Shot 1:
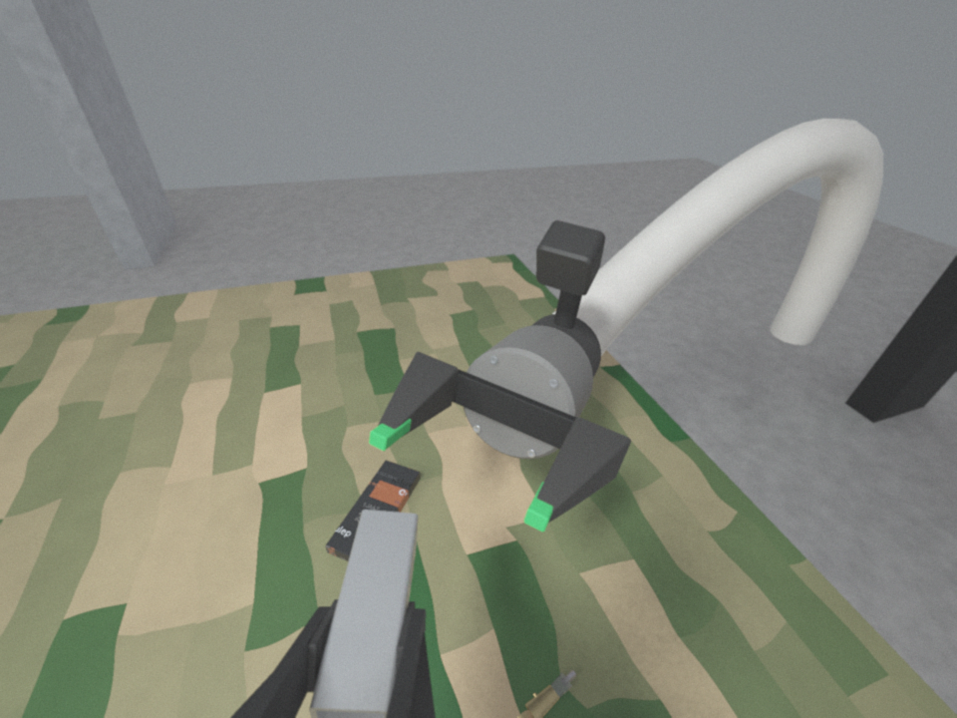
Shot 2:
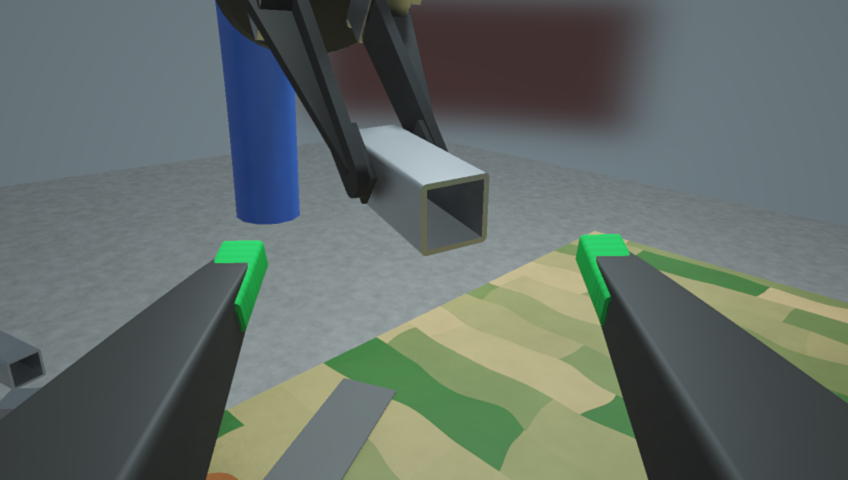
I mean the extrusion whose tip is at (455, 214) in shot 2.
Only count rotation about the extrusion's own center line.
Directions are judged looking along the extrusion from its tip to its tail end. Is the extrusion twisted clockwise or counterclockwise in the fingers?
Counterclockwise
